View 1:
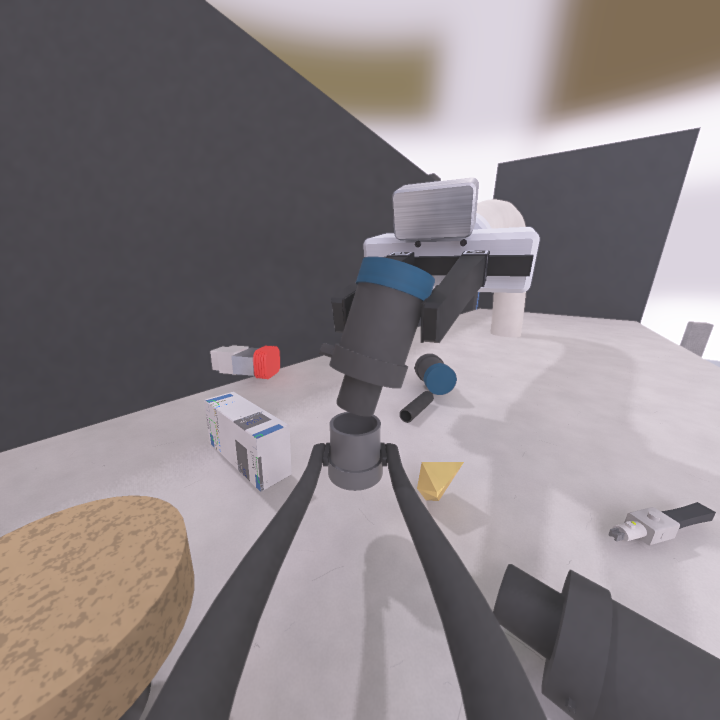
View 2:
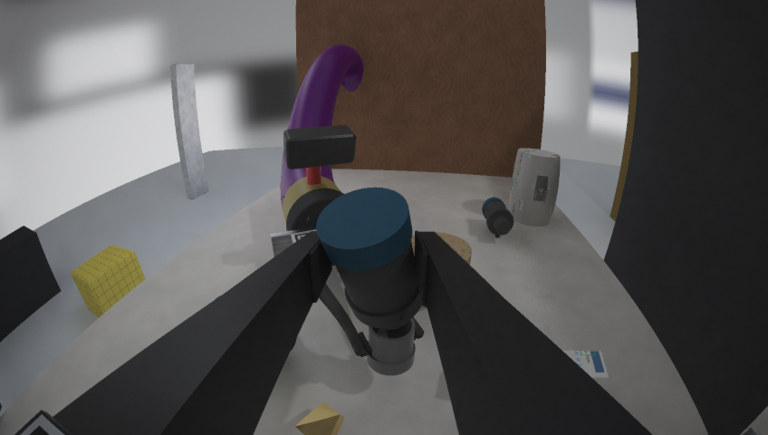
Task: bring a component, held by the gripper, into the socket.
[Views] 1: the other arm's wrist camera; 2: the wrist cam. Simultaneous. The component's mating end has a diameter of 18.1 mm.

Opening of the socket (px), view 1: [355, 422]
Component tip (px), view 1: [354, 408]
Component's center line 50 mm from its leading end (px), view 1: [388, 302]
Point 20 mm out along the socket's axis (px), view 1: [355, 382]
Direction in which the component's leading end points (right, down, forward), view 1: [-0.30, 0.95, 0.10]
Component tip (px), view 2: [392, 314]
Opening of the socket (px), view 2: [391, 324]
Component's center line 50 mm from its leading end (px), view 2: [370, 243]
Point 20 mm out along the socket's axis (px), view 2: [392, 293]
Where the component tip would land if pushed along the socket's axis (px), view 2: [392, 324]
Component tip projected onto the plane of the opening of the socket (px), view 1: [354, 422]

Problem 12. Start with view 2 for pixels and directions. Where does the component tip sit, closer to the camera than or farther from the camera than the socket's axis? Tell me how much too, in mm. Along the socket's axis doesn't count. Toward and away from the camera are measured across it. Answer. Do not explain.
0 mm

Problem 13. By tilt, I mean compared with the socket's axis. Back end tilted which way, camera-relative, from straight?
Toward the camera.

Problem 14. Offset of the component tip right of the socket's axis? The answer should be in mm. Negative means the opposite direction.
0

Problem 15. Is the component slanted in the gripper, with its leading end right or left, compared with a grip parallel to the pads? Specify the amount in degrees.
Right, 10.8°

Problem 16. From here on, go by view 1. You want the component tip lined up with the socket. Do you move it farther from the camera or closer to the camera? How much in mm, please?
0 mm
